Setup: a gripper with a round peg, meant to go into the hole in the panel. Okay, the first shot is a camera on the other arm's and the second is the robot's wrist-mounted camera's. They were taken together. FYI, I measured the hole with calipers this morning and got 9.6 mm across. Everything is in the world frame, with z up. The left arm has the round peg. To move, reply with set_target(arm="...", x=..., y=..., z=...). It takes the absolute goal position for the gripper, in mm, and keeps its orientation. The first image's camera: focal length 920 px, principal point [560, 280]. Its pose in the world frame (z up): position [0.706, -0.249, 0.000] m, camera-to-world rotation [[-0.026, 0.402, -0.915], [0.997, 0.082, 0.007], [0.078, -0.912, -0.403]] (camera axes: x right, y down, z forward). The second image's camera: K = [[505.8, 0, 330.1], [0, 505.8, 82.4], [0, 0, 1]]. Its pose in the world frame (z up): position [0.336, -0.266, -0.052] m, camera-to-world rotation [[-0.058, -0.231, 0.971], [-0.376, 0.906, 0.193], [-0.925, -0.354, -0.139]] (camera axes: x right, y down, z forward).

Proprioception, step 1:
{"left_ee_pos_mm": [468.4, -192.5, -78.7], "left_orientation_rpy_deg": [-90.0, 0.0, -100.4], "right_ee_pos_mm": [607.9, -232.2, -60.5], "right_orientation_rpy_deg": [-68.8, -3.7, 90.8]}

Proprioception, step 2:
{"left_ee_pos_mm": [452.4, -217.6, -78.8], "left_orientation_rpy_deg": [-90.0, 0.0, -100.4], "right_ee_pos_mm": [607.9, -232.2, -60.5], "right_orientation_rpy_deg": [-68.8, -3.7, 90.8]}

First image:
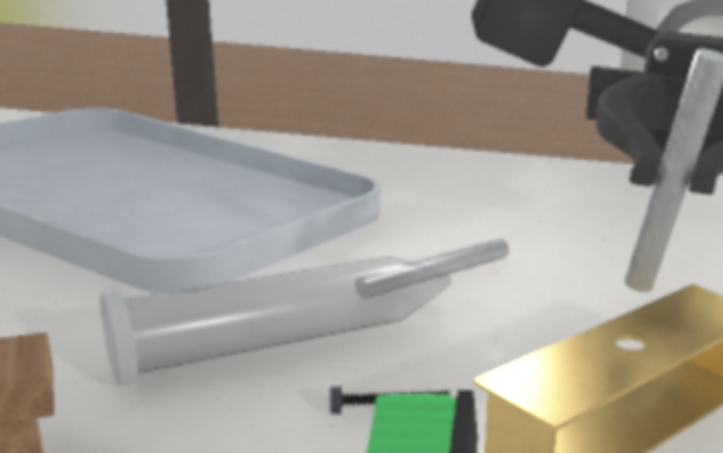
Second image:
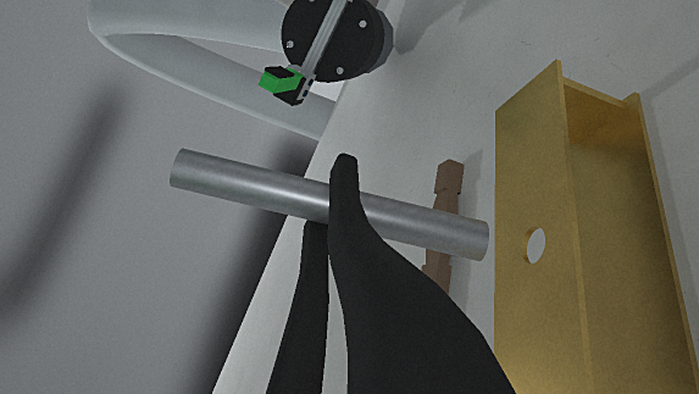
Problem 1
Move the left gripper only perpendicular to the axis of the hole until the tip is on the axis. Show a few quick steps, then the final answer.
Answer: Now at [452.4, -217.6, -78.8]
Move by [6.8, -0.9, 0.0]
x: 452.4 + 6.8 = 459.2
y: -217.6 - 0.9 = -218.5
z: -78.8 + 0.0 = -78.8
=> set_target(arm="left", x=459.2, y=-218.5, z=-78.8)
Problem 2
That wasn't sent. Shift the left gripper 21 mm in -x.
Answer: set_target(arm="left", x=431.4, y=-217.6, z=-78.8)
